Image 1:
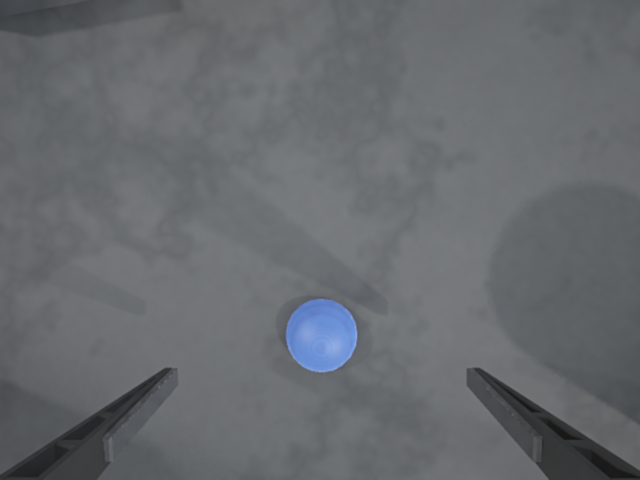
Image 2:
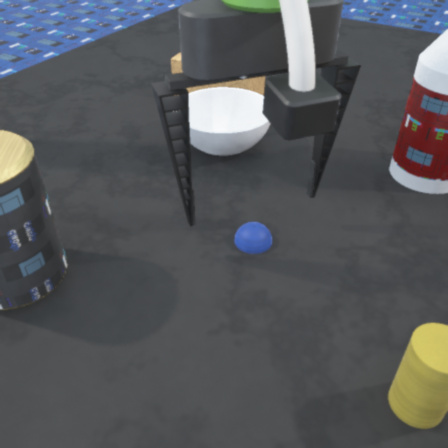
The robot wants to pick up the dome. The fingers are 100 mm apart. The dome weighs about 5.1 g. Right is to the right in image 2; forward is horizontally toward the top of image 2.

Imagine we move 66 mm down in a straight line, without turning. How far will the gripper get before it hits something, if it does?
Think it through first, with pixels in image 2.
Path of the gripper's tip: (253, 209) to (250, 267)
Height above the table: 32 mm to -34 mm
After 32 mm, a finger hits the table at (194, 250).
Answer: About 32 mm
